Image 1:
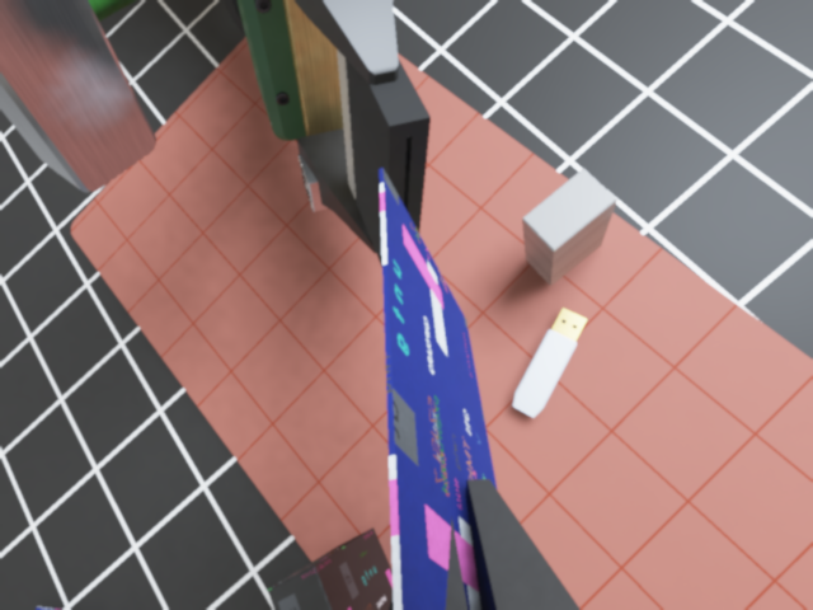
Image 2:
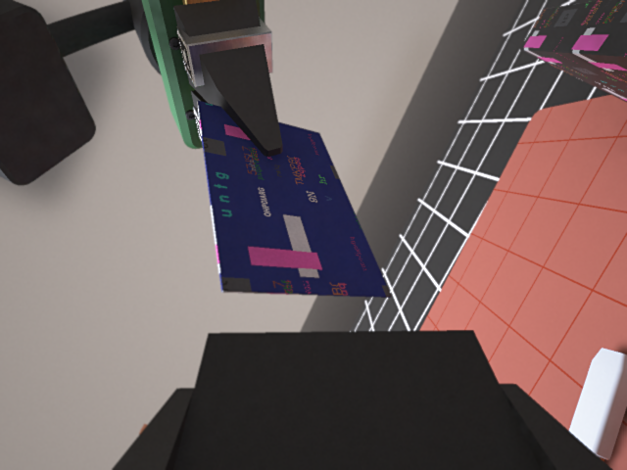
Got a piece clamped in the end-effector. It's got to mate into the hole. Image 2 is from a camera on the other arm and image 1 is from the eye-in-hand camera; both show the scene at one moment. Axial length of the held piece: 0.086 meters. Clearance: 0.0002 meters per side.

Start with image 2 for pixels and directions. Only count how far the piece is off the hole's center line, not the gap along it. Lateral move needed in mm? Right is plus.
5.2 mm
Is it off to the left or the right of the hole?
left
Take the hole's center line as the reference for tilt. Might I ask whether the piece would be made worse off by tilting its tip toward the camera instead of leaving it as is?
No
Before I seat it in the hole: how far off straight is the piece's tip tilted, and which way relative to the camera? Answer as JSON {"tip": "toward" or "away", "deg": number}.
{"tip": "away", "deg": 18}
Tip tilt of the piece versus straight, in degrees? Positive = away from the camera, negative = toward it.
+18°
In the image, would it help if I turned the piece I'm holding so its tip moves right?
No
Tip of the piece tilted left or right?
Right
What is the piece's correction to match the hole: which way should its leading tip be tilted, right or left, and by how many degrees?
Left, 12 degrees
